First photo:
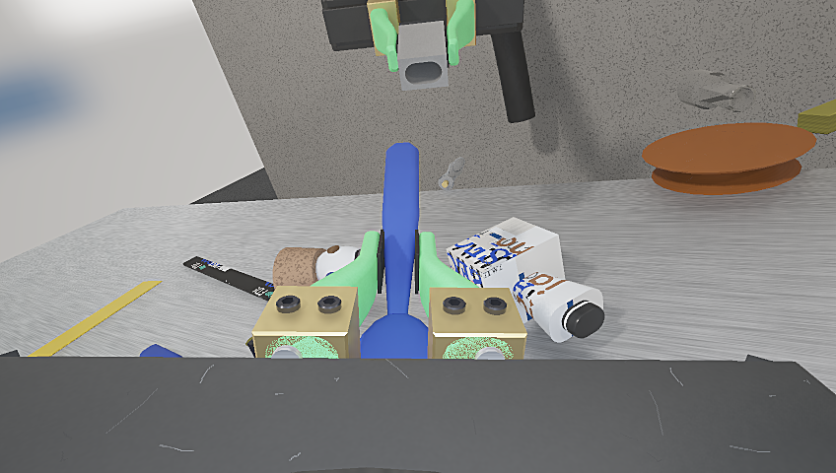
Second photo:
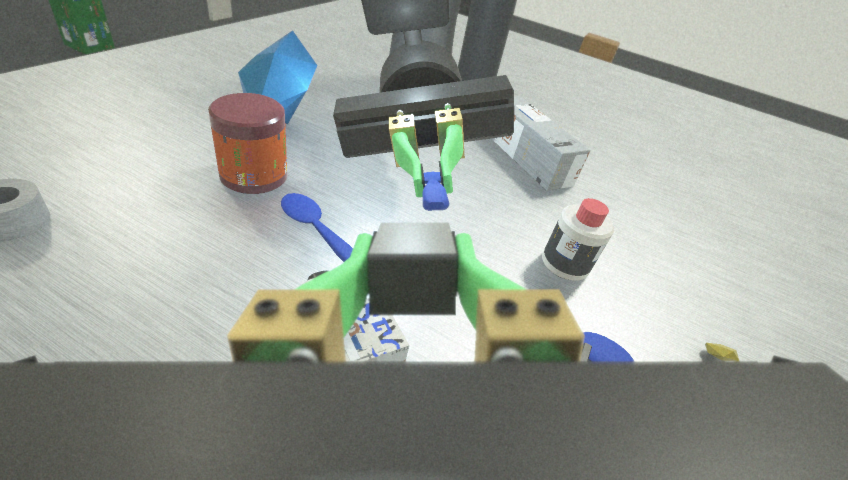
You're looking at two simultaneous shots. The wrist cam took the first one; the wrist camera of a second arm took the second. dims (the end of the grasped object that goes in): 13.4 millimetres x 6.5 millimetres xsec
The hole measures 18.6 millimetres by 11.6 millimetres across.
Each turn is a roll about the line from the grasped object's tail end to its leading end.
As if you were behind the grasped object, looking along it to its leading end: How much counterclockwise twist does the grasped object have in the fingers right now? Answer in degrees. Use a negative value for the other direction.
5
